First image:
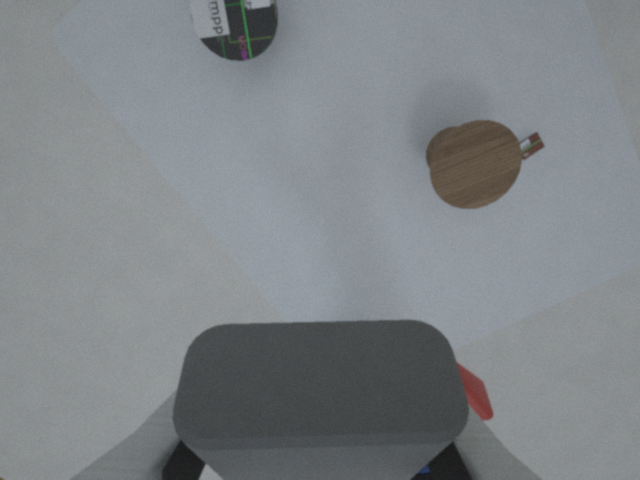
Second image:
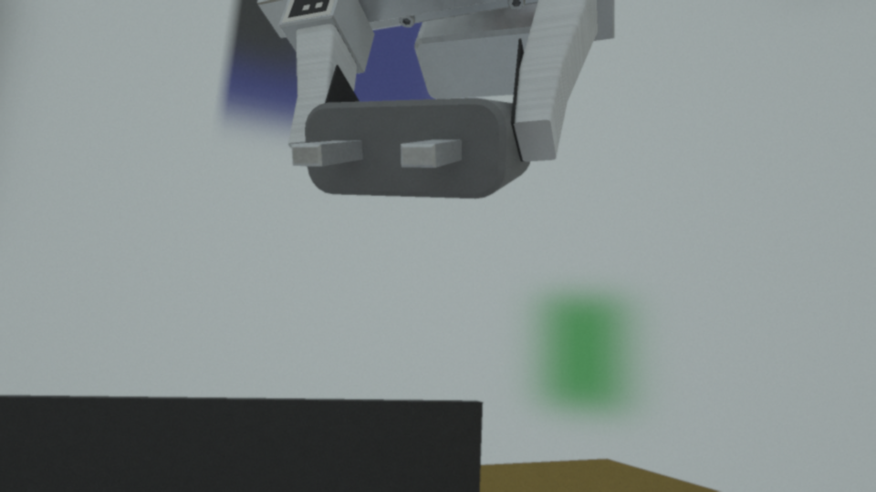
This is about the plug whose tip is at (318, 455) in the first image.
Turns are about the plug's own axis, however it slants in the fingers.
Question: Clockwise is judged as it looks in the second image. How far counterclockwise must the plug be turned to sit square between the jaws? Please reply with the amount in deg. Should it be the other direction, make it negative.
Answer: 4
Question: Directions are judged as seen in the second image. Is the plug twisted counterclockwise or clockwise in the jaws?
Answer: Clockwise
